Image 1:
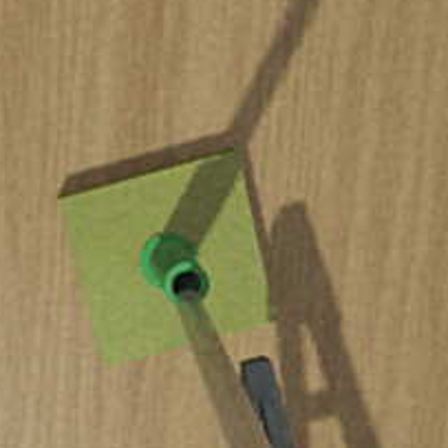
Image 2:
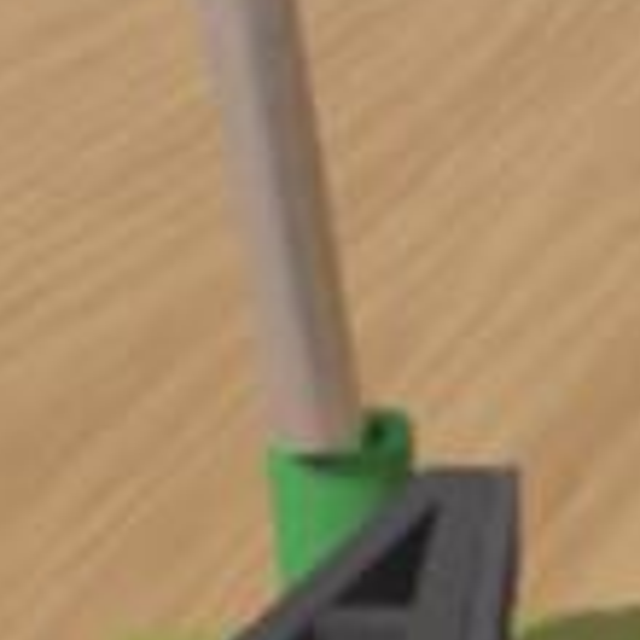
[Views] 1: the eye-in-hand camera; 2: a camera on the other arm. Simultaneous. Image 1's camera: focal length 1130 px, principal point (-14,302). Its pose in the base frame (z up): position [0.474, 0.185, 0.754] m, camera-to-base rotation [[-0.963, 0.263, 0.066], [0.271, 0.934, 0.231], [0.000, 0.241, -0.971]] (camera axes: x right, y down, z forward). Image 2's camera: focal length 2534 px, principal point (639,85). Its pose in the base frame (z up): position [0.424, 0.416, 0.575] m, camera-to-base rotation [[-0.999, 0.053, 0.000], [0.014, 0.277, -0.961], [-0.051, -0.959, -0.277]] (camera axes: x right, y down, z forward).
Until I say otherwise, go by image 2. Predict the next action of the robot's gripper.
Swing the held piece's back end 3.7° right, pivoting on its tip. Shift the held piece 1.4 mm right and 3.6 mm away from the camera. Then guide it straight in.
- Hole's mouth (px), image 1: (186,285)
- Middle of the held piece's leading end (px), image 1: (188,303)
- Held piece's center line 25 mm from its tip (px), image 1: (201,335)
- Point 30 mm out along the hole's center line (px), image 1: (212,318)
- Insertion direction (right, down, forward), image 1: [0.00, -0.24, 0.97]
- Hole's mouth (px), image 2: (339,433)
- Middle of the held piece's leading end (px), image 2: (319,433)
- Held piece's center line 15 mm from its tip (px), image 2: (285,227)
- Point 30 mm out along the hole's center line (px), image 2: (301,18)
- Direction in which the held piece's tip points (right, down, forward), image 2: [0.12, 0.95, 0.28]
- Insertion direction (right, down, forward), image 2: [0.05, 0.96, 0.28]
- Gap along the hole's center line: 1.7 mm
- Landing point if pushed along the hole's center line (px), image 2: (321,456)
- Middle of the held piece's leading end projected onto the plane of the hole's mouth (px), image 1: (187,301)

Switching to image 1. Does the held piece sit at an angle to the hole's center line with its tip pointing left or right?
Right
